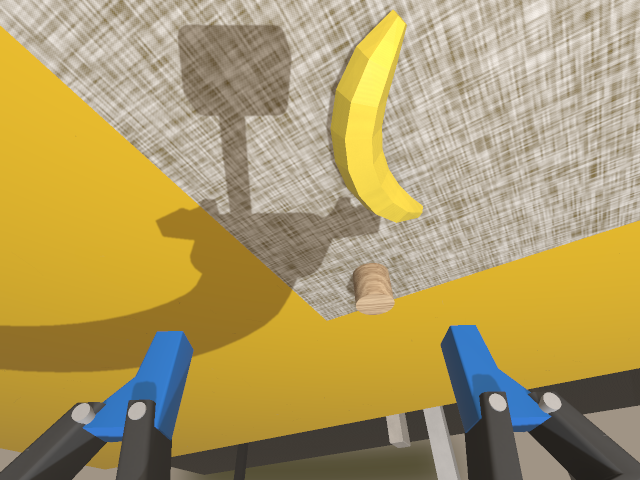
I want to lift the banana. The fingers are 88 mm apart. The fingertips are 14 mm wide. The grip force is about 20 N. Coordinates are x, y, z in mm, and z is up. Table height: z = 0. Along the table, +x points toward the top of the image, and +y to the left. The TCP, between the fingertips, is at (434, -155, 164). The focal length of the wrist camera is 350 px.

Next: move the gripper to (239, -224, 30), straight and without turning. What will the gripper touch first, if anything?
Nothing
